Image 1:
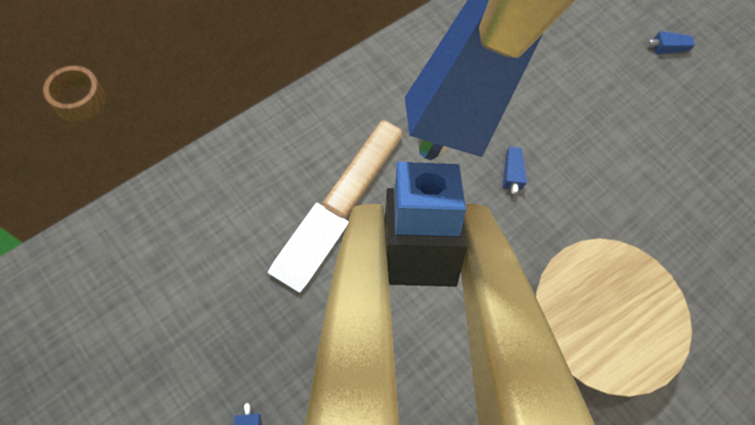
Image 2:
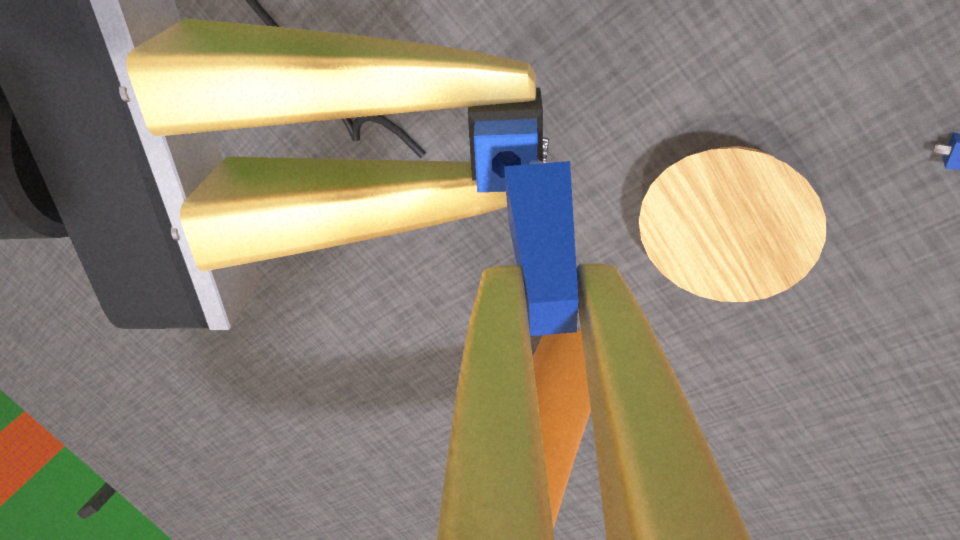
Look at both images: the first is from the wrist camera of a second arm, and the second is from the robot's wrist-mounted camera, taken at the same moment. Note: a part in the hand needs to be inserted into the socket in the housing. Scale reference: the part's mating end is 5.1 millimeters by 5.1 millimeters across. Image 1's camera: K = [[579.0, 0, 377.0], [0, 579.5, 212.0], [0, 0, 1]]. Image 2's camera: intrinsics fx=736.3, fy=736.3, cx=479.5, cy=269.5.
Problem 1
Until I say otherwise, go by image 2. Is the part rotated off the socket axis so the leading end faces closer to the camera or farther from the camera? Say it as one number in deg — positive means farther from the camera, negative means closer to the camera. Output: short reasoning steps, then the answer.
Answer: If it were straight, the part would be seen about 25° from end-on
It's seen about 44° from end-on
Its tail end leans 44 - 25 = 19° farther from the camera, so its leading end points closer to the camera
Final answer: -19

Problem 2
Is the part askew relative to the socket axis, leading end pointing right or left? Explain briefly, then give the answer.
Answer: Leading end at [534, 166]
30 mm back along its center line: [549, 287]
If it were straight, that would be at [540, 245]
The difference has a component of 8.0 px right
At about 5.98 px/mm, that's 8.0 / 5.98 = 1.3 mm
Its tail end leans asin(1.3 / 30) = 2° that way, so its leading end points left
Final answer: Left

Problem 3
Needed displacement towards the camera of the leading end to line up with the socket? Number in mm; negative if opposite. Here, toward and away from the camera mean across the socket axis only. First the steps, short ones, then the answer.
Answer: Image 2: leading end at [534, 166], socket at [506, 164]
Image 1: leading end at [427, 153], socket at [430, 183]
Let g be the gap along the axis, d the offset away from image 2's camera, and s the offset to the right in image 2
s ≈ 5.6 mm
In image 2 it looks 0.4 mm out along the axis: 0.42 g + 0.91 d - 0.04 s = 0.4
In image 1 it looks 5.6 mm out along the axis: 0.72 g + 0.13 d + 0.68 s = 5.6
Solving: g = 2.6 mm, d = -0.5 mm
Final answer: -0.5

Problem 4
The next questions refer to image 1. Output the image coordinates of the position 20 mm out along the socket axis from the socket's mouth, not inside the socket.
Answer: [444, 97]

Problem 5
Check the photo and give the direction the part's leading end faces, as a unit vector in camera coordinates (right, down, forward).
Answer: [-0.36, 0.67, 0.65]

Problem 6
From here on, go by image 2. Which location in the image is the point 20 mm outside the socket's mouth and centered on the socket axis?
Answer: [506, 212]

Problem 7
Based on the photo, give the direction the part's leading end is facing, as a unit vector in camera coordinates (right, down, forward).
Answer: [-0.04, -0.78, 0.62]

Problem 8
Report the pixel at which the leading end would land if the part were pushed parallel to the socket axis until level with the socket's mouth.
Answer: [534, 160]

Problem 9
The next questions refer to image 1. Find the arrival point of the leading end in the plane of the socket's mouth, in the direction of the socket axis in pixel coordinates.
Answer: [425, 163]
